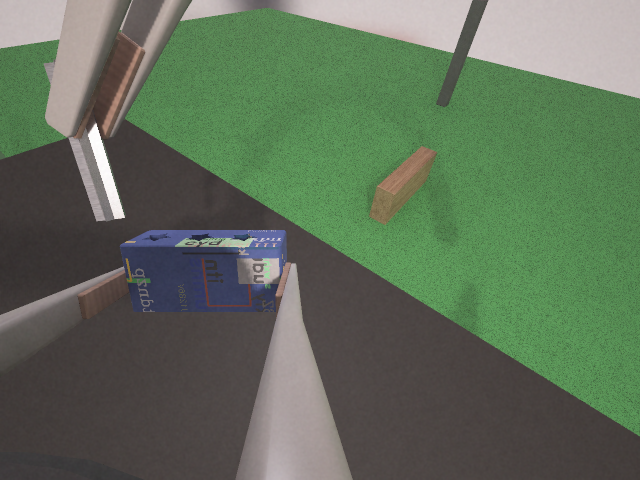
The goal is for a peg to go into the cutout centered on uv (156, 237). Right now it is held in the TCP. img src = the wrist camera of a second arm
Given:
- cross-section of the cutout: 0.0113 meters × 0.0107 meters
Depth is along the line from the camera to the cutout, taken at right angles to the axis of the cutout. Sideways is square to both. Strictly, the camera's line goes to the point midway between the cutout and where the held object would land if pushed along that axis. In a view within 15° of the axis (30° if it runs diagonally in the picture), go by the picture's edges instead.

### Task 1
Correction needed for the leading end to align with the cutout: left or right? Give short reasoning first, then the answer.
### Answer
Leading end at (112, 218), cutout at (156, 237)
Gap along the axis ≈ 10.5 mm
Pushed straight in, it lands at (118, 245)
Its miss has a component of 39.1 px left
Scale that way ≈ 2.97 px/mm
Offset = 39.1 / 2.97 = 13.2 mm
Answer: Right
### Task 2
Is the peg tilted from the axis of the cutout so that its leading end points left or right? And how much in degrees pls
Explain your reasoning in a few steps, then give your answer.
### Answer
Leading end at (112, 218)
20 mm back along its center line: (94, 162)
If it were straight, that would be at (100, 161)
The difference has a component of 6.1 px left
At about 3.58 px/mm, that's 6.1 / 3.58 = 1.7 mm
Its back end leans asin(1.7 / 20) = 5° that way, so its leading end points right
Answer: Right, 5 deg
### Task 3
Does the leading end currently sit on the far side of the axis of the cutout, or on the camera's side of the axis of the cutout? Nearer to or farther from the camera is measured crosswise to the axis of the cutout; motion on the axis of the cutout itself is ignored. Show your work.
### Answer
Leading end at (112, 218), cutout at (156, 237)
Gap along the axis ≈ 10.5 mm
Pushed straight in, it lands at (118, 245)
Its miss has a component of 3.3 px towards the camera
Scale that way ≈ 0.66 px/mm
Offset = 3.3 / 0.66 = 5.0 mm
Answer: Camera's side
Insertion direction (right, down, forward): [0.00, 0.95, 0.30]
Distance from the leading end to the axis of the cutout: 14.1 mm
